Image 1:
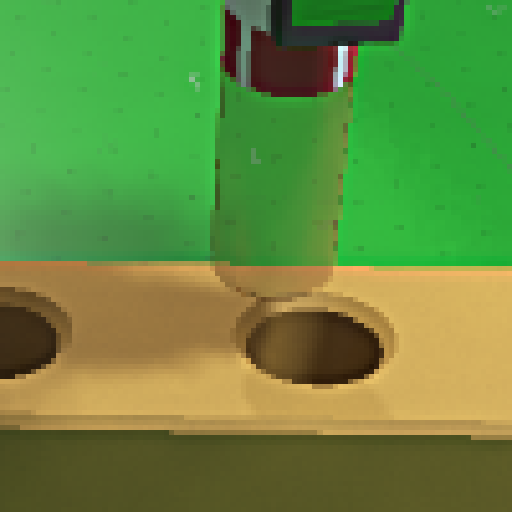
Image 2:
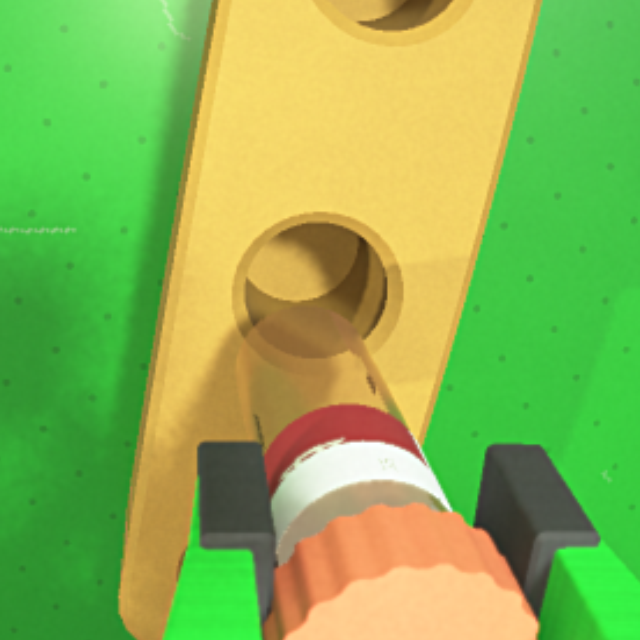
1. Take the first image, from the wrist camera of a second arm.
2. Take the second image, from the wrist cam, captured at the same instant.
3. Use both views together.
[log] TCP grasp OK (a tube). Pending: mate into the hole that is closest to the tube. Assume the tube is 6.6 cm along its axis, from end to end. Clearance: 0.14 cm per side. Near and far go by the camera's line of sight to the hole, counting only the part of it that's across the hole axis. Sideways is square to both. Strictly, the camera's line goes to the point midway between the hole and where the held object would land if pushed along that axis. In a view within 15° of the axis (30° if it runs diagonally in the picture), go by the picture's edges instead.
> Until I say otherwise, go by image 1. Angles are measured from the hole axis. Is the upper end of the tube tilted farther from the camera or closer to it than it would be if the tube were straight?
closer

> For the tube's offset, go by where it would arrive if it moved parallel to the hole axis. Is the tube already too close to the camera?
No

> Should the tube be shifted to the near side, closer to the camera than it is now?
Yes

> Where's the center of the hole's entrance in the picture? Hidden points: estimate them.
(315, 337)

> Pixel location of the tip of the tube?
(272, 267)

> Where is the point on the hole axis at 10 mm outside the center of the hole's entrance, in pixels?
(320, 280)

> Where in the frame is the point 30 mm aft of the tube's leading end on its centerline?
(287, 80)

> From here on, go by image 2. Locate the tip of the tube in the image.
(301, 366)

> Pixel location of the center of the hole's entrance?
(318, 296)

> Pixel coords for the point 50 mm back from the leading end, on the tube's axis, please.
(372, 570)

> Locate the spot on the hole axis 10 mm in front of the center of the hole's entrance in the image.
(327, 319)

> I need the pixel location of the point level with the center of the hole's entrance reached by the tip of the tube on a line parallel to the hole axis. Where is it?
(293, 339)

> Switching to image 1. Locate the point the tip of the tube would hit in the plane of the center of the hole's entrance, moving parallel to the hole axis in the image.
(267, 328)
